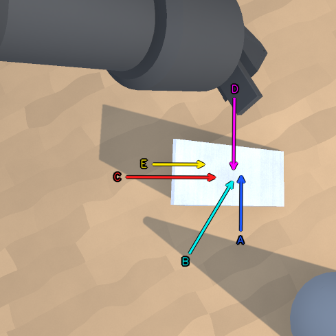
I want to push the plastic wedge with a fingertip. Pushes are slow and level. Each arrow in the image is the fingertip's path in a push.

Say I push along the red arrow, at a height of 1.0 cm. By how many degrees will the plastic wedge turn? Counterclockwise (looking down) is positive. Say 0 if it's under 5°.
0
